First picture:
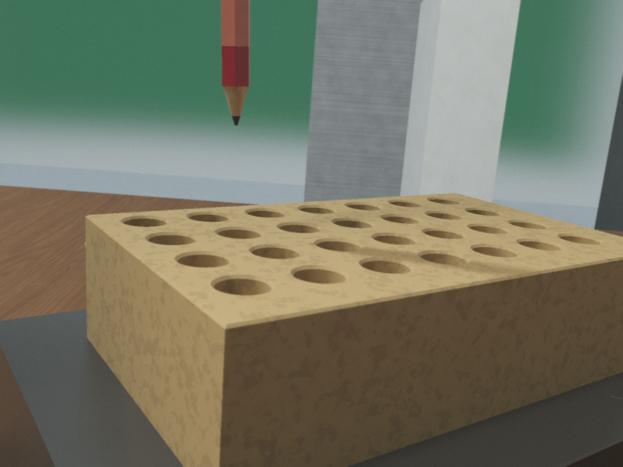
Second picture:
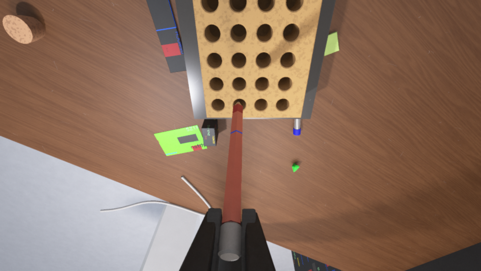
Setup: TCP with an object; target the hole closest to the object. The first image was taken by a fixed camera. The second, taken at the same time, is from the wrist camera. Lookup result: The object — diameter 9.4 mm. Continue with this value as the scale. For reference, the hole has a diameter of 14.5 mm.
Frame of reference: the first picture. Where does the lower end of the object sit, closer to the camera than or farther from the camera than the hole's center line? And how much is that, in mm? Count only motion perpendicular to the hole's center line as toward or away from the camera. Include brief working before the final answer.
The first picture: leading end at (236, 125), hole at (239, 232)
The second picture: leading end at (238, 101), hole at (239, 84)
Let g be the gap along the axis, d the offset away from the first picture's camera, and s the offset to the right in the first picture
s ≈ -2.6 mm
In the first picture it looks 33.6 mm out along the axis: 0.97 g + 0.25 d = 33.6
In the second picture it looks 0.2 mm across the axis (right is positive): -0.92 d + 0.4 s = 0.2
Solving: g = 35.0 mm, d = -1.3 mm
Answer: 1.3 mm closer
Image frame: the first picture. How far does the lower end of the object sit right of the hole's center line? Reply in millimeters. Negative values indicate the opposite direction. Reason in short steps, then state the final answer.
Leading end at (236, 125), hole at (239, 232)
Gap along the axis ≈ 35.1 mm
Pushed straight in, it lands at (231, 233)
Its miss has a component of 8.0 px left
Scale that way ≈ 3.06 px/mm
Offset = 8.0 / 3.06 = 2.6 mm
Answer: -2.6
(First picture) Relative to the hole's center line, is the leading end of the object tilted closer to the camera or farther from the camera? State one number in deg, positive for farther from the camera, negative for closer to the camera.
1
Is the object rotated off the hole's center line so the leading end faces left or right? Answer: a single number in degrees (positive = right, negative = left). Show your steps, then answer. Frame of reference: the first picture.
Leading end at (236, 125)
30 mm back along its center line: (235, 25)
If it were straight, that would be at (240, 25)
The difference has a component of 5.0 px left
At about 3.33 px/mm, that's 5.0 / 3.33 = 1.5 mm
Its back end leans asin(1.5 / 30) = 3° that way, so its leading end points right
Answer: 3
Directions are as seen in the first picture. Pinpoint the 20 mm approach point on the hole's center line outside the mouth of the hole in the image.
(242, 172)
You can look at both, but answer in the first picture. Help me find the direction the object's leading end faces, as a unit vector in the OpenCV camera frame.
[-0.03, 0.96, 0.27]
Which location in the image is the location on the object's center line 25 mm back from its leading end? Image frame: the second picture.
(237, 116)
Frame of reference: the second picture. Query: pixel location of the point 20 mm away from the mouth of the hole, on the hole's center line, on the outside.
(238, 91)
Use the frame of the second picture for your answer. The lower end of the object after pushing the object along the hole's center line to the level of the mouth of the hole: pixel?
(239, 87)
